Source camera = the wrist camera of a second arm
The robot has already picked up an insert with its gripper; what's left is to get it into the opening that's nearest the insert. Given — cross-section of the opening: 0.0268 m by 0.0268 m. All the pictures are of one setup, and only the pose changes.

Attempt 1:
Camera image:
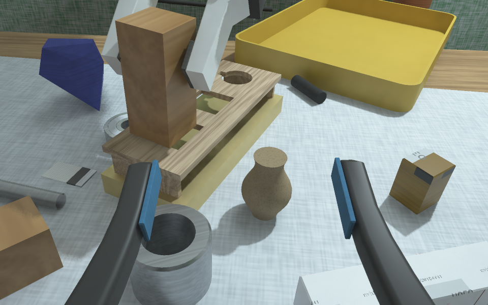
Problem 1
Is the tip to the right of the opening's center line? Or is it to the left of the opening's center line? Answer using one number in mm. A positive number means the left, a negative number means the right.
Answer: 4.1

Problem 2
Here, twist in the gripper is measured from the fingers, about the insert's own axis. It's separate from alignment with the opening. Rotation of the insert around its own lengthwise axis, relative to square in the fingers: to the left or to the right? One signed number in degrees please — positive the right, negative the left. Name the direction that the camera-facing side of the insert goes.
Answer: -13

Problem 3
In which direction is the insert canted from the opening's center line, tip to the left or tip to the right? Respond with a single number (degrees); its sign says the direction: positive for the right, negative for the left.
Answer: -1

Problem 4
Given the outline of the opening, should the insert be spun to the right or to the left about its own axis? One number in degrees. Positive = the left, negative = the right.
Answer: -1

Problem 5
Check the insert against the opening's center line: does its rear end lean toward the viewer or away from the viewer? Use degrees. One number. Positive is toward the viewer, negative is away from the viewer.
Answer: 1
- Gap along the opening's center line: 1.4 mm

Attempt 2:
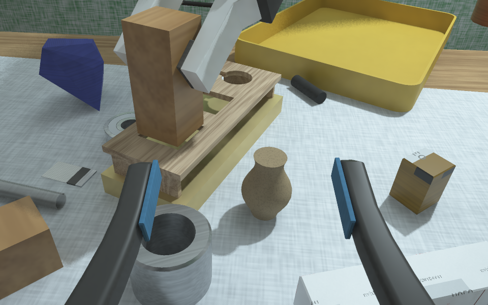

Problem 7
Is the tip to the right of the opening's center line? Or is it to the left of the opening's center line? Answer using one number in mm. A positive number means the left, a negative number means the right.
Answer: 0.0

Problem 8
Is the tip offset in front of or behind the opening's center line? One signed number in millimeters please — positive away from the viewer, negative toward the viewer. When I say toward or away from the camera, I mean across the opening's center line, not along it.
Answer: 0.0

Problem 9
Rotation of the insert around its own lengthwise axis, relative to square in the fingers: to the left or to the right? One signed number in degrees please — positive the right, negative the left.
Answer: 0

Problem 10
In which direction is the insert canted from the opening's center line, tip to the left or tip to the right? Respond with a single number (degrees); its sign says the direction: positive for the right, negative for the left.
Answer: 0

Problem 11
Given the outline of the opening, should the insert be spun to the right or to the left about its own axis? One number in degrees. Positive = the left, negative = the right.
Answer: 0

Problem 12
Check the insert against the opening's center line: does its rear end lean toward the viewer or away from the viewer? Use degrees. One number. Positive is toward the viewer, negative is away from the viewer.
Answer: 0
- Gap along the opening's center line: 1.8 mm

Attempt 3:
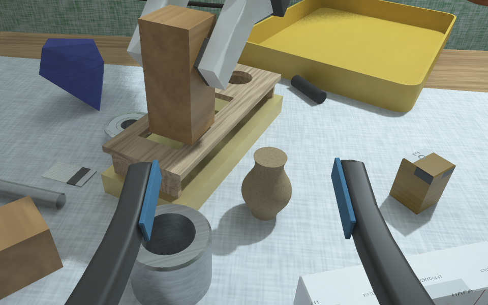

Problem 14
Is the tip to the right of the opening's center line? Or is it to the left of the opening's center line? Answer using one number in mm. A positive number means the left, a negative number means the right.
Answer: -6.5

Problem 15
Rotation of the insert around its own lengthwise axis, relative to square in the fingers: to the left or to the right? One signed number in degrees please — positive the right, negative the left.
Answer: 0

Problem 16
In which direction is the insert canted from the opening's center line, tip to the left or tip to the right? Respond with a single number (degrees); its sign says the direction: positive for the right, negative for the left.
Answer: -1

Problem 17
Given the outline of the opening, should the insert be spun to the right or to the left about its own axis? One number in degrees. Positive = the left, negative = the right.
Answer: 3

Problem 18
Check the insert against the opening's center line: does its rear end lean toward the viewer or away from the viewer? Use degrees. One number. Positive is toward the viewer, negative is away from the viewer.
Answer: 0
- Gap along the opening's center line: 2.8 mm

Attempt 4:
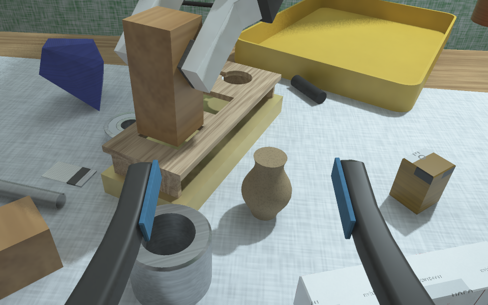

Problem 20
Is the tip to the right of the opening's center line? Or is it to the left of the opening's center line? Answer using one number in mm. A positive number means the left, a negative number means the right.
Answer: 0.0

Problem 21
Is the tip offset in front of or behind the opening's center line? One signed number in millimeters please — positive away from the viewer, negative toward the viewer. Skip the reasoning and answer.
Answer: 0.0

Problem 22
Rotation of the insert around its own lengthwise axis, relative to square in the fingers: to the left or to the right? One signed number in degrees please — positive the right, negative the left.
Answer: 0

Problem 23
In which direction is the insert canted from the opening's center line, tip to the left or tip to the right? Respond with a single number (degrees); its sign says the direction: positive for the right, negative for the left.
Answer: 0

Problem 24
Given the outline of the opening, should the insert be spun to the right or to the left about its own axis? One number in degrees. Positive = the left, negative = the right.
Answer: 0

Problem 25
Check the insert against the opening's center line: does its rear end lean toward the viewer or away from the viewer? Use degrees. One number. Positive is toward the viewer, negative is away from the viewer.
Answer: 0
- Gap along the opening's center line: 1.8 mm

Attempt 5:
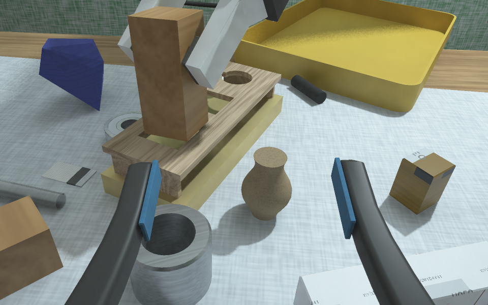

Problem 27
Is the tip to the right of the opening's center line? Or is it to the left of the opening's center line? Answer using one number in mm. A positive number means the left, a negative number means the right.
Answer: -3.4

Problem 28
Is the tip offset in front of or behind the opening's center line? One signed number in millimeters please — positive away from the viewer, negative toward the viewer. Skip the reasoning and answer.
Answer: 0.6

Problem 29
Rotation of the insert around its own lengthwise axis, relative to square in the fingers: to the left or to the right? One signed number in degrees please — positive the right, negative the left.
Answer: 8

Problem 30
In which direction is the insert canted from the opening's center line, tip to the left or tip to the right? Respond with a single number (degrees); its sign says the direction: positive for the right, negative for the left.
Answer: 2

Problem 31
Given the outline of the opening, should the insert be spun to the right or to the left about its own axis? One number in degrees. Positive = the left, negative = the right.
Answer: 5

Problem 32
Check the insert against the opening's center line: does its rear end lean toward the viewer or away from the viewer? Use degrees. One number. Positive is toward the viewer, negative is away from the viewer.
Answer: -6
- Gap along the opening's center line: 2.2 mm

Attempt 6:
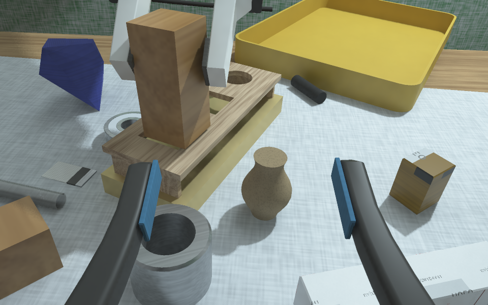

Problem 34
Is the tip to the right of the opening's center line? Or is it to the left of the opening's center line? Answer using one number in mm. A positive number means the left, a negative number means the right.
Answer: -3.7

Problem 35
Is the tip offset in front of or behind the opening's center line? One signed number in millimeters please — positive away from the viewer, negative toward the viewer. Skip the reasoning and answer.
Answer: -2.8

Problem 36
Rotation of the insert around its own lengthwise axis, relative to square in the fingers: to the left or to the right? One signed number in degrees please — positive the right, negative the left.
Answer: -23

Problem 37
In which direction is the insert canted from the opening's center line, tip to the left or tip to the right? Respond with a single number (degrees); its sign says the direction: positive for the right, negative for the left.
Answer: 2

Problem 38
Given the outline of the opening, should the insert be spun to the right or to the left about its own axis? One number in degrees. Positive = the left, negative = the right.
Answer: 0

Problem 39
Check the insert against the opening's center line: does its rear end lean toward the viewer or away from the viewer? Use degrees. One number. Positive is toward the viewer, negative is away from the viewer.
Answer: -1
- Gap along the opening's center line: 1.6 mm

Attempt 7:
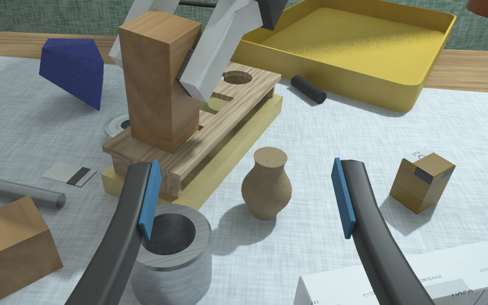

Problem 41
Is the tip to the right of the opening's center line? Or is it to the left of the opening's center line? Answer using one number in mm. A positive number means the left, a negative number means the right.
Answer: 3.1

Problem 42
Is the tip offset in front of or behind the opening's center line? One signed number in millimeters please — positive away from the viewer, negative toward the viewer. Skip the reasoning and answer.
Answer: -4.4

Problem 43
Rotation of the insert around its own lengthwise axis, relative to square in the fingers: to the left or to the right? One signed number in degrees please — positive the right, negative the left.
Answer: 0

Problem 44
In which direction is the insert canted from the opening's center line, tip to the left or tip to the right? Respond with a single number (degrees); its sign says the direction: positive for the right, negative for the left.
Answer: -2

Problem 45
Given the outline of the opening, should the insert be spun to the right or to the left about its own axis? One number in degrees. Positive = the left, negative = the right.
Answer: 1

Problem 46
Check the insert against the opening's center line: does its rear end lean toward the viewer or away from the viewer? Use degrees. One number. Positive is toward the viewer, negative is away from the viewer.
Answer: 5
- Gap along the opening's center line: 2.0 mm

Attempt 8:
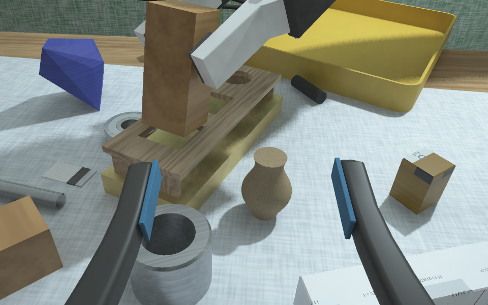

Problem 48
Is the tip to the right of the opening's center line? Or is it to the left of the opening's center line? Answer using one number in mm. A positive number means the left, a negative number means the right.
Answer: -2.4

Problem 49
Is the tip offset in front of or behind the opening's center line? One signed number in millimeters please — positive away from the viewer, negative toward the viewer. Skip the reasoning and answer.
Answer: -0.8

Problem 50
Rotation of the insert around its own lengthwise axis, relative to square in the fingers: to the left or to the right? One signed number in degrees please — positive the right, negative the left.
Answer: 20

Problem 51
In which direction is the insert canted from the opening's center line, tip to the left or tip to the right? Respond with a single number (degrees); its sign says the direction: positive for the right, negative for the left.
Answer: -8

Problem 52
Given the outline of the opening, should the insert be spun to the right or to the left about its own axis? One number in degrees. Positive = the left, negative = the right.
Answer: 3

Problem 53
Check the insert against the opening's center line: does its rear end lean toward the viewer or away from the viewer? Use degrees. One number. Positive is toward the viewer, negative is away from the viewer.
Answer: -8
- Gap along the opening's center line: 6.0 mm
